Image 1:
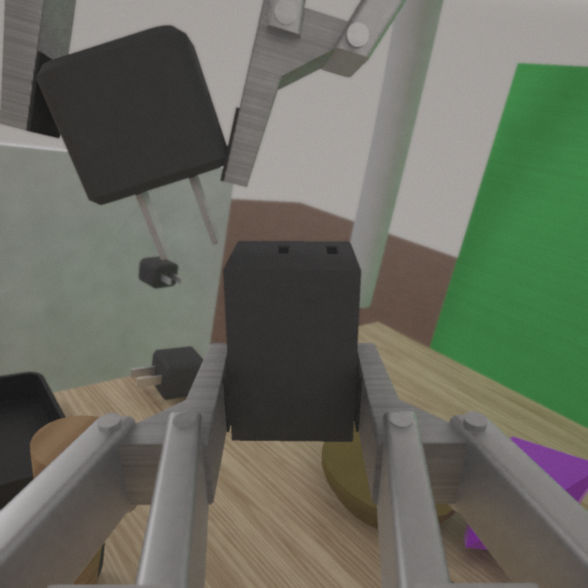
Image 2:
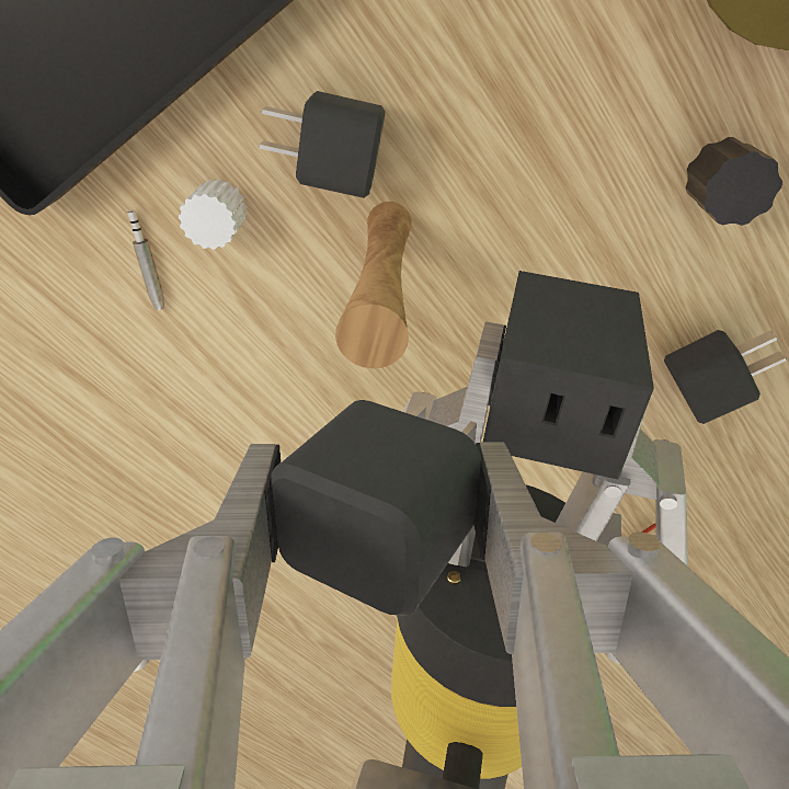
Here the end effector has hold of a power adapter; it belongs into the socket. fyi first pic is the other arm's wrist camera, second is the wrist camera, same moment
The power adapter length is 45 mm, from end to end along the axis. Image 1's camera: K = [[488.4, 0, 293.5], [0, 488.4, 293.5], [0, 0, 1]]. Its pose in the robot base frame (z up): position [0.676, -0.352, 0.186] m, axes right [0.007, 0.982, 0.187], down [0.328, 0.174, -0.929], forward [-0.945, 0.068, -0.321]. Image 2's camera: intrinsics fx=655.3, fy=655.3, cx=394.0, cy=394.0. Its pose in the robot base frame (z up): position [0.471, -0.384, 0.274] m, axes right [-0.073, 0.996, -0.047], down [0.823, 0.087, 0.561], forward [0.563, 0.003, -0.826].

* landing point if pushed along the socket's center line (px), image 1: [192, 258]
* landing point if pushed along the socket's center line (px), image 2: [449, 419]
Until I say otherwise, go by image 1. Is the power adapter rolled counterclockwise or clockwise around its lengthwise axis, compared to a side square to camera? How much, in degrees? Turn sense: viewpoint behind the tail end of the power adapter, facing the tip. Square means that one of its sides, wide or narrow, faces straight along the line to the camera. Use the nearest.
11° clockwise
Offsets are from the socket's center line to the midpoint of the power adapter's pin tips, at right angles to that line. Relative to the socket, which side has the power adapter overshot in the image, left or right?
Left
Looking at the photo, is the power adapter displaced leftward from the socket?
Yes
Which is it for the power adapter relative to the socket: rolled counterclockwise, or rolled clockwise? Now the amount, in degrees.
6° counterclockwise
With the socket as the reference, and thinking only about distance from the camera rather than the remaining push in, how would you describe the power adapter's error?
Closer to the camera than the target
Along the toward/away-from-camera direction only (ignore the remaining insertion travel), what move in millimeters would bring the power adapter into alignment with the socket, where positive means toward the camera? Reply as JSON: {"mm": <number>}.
{"mm": -5.6}
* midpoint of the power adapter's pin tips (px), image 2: [447, 424]
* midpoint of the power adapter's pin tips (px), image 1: [191, 249]
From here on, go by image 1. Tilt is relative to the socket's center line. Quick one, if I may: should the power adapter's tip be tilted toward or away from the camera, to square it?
Away
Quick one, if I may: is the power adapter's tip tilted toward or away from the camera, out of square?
Toward
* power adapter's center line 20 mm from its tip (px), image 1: [161, 168]
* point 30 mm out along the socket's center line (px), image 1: [309, 127]
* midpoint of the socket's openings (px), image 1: [307, 249]
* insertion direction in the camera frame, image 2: [0.23, -0.55, 0.80]
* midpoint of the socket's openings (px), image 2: [582, 415]
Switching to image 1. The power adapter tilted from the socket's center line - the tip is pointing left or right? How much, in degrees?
16° right
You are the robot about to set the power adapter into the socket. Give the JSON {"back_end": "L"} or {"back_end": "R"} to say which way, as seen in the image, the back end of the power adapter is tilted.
{"back_end": "L"}
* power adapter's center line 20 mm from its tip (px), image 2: [405, 471]
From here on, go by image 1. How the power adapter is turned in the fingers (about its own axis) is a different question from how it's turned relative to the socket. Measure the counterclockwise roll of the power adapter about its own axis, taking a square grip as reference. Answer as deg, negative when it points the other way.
0
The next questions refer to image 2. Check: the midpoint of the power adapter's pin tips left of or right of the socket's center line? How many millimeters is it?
28.9 mm left
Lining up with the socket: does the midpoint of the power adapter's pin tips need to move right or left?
right
